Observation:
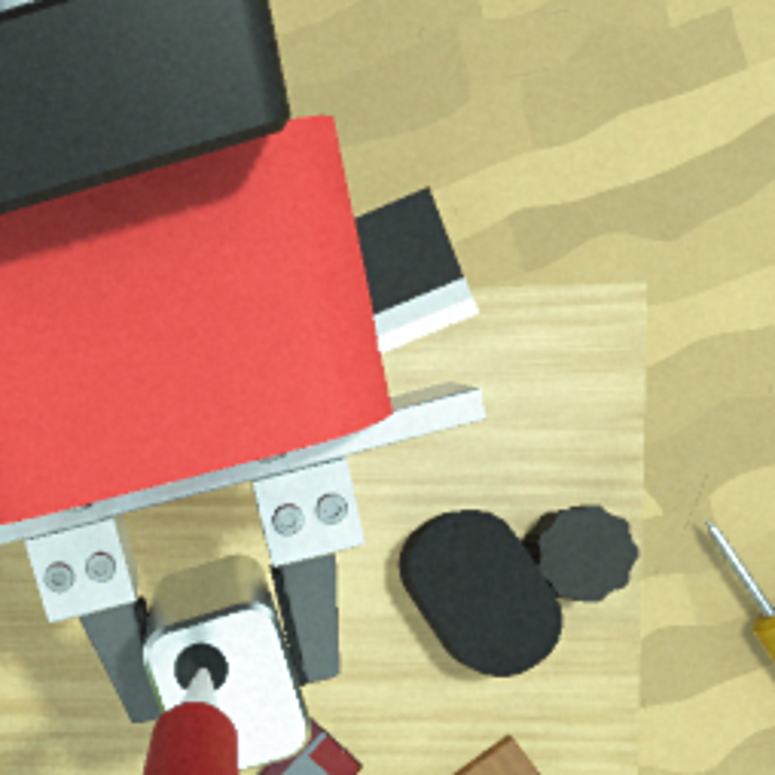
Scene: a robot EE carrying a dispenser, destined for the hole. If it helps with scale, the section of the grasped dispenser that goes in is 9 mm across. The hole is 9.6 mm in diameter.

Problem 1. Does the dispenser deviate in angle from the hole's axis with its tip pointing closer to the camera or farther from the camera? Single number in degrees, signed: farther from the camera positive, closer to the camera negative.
0.2

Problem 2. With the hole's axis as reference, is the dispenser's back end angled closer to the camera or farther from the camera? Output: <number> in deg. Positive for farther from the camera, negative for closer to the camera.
-0.2

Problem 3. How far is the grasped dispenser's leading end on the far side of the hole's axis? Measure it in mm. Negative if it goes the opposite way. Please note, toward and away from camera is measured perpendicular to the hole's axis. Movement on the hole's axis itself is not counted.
-1.9

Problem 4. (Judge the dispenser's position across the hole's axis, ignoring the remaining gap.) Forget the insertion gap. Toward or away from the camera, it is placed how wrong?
Too much toward the camera

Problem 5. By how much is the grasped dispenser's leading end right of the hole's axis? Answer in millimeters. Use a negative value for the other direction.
0.3

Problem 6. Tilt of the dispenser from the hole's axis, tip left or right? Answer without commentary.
Right

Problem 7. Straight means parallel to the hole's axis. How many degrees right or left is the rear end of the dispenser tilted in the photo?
2.6° left.

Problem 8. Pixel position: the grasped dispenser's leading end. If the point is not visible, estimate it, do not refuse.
(203, 672)

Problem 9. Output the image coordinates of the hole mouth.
(201, 669)

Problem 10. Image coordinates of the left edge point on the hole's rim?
(173, 670)

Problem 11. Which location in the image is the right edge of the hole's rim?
(229, 668)

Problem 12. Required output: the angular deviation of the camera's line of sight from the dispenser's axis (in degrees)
17.9°

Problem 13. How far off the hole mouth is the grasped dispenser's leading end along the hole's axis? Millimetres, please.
7.9 mm

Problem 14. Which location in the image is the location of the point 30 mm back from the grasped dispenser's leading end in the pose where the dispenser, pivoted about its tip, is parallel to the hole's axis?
(205, 741)

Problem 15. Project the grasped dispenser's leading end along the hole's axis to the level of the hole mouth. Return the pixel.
(202, 658)
